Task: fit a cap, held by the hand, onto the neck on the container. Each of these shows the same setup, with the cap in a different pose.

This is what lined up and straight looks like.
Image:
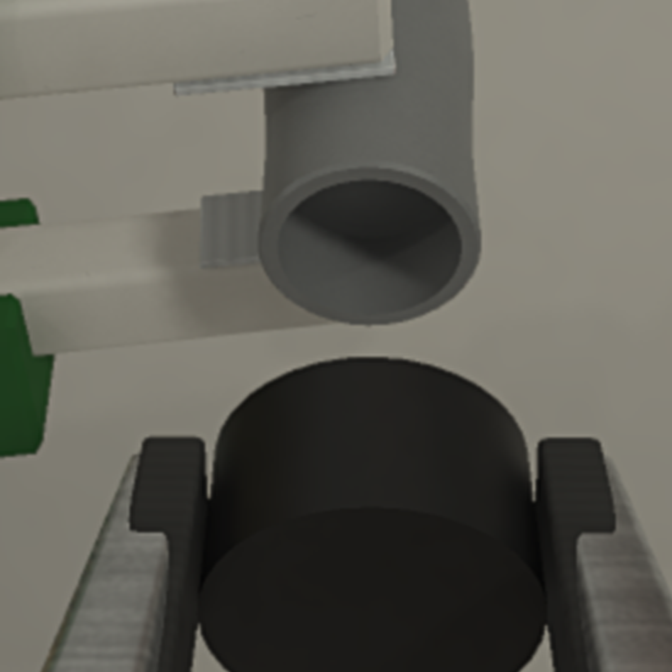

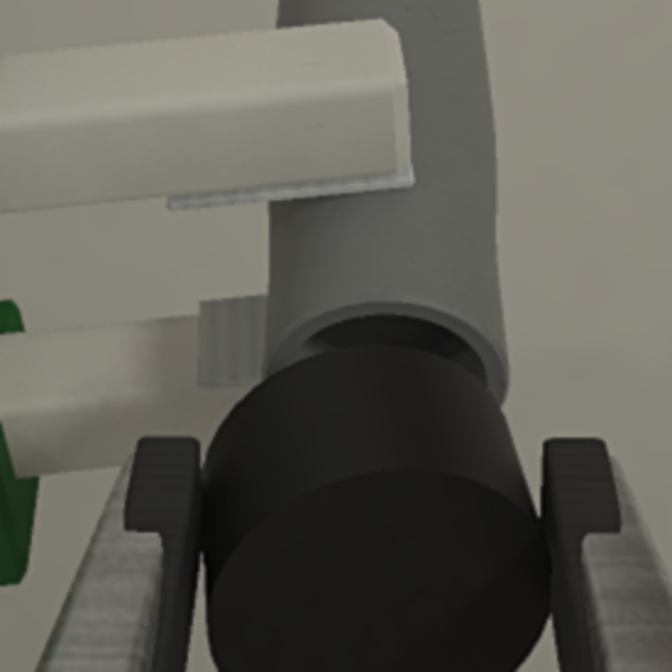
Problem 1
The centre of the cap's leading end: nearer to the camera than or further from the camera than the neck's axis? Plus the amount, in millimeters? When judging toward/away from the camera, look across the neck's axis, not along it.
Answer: 0.5 mm nearer

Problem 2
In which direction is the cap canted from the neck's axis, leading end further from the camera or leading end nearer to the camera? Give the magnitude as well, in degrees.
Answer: 10 degrees further

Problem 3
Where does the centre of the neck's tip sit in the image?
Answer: (385, 385)

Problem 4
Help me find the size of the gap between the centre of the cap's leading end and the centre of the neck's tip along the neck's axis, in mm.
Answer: 10.3

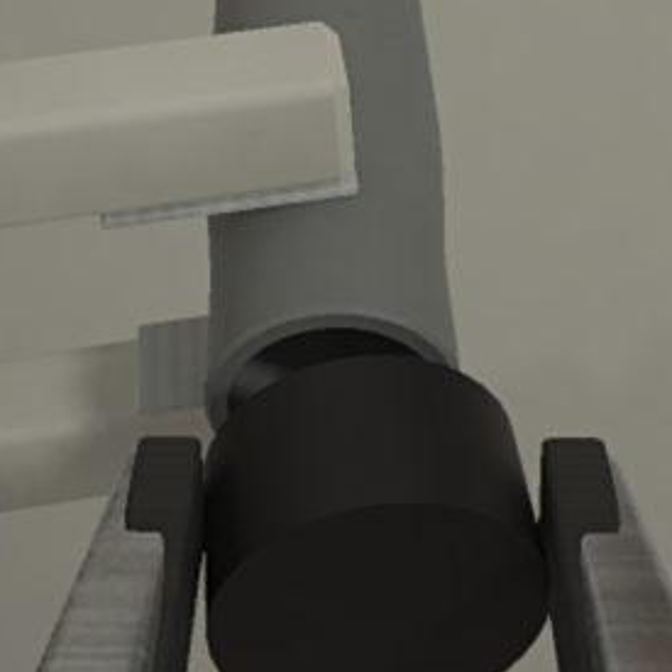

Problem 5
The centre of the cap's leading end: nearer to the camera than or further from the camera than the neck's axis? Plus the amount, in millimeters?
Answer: 2.6 mm further

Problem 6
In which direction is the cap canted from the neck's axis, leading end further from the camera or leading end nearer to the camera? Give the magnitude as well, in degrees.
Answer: 0 degrees

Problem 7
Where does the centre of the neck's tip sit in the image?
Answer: (333, 402)

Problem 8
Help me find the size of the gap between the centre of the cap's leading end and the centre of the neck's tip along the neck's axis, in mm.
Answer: 5.1

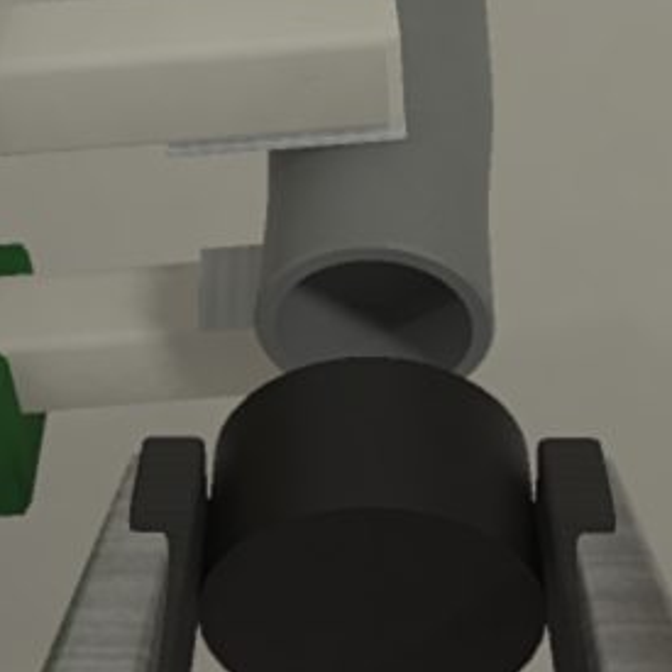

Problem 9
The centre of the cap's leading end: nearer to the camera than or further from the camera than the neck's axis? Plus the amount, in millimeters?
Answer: 0.1 mm further

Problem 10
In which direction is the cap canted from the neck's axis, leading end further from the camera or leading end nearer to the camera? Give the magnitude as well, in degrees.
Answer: 2 degrees further

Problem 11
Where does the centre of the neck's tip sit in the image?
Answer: (373, 329)

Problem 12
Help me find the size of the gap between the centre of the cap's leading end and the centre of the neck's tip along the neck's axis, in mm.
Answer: 15.6

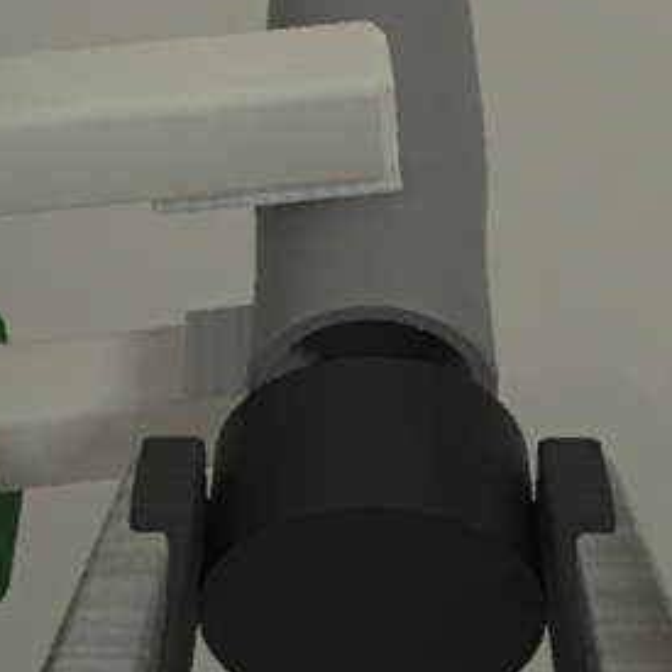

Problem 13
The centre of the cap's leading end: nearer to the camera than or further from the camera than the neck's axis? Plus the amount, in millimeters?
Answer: 0.4 mm further

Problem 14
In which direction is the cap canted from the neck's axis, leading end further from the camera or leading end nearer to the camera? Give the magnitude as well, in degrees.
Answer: 0 degrees

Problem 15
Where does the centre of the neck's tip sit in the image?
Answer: (372, 393)

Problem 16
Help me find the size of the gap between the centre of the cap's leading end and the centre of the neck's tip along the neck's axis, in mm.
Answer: 7.7

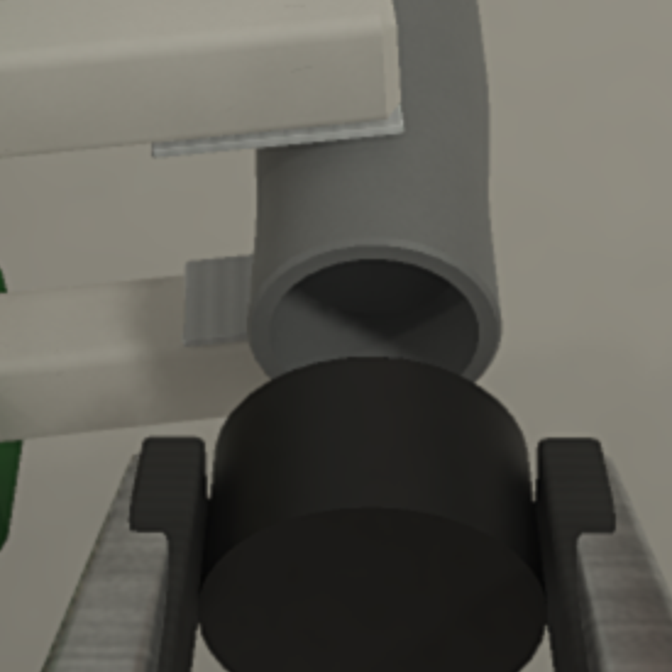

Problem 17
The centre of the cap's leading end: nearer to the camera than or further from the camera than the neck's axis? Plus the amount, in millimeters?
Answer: 6.9 mm further

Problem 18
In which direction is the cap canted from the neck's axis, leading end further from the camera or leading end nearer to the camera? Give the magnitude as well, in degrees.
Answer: 0 degrees

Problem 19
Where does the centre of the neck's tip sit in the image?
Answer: (374, 335)

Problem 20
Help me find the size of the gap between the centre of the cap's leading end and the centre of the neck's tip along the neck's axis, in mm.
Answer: 9.5
